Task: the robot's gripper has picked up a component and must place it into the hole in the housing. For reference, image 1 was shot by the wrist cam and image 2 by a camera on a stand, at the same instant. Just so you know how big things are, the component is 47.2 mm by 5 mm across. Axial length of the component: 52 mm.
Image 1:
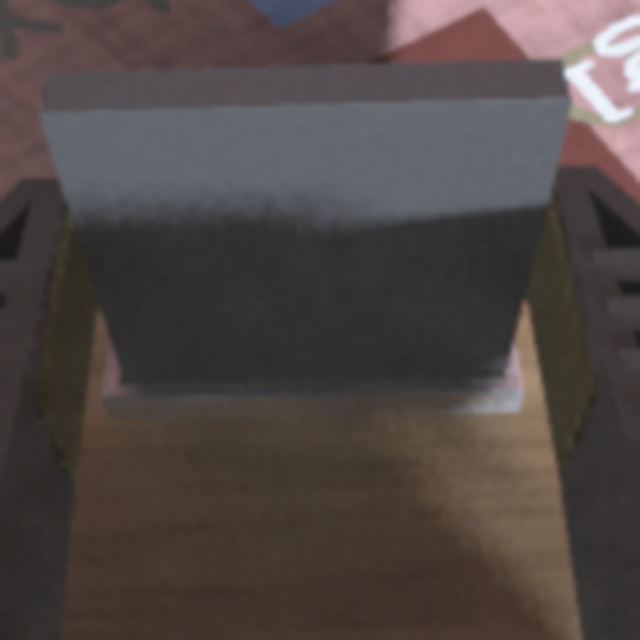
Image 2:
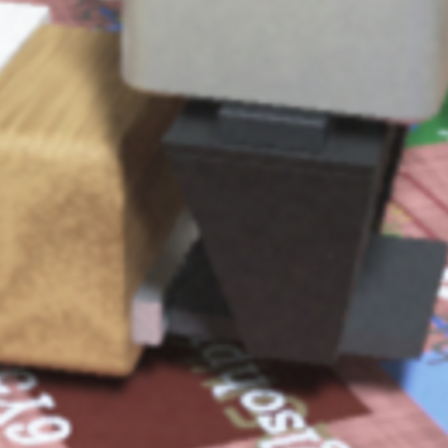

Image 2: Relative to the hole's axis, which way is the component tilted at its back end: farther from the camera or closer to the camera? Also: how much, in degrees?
1 deg farther
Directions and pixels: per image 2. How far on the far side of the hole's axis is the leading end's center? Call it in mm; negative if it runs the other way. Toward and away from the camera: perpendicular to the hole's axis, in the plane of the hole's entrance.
-0.3
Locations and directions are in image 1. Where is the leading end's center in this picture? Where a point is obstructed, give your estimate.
(313, 355)
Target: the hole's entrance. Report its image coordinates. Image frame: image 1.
(311, 360)
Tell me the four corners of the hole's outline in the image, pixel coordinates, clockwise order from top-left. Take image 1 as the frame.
(122, 342), (500, 335), (507, 378), (117, 385)
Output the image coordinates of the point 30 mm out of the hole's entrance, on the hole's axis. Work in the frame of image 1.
(307, 229)
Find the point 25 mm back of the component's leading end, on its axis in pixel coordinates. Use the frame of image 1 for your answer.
(309, 246)
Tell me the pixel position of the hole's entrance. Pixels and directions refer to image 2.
(188, 269)
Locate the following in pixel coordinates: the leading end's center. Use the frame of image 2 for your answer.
(194, 271)
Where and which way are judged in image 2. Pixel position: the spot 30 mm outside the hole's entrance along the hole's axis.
(328, 285)
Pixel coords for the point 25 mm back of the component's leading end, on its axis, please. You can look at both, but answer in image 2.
(310, 284)
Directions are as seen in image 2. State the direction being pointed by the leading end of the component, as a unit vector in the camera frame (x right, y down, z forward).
[-0.99, -0.12, 0.04]
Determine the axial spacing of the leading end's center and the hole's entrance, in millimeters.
1.3
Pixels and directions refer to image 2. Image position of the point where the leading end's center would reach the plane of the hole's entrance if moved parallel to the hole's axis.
(188, 270)
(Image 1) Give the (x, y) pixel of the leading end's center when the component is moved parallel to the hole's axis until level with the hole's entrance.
(313, 360)
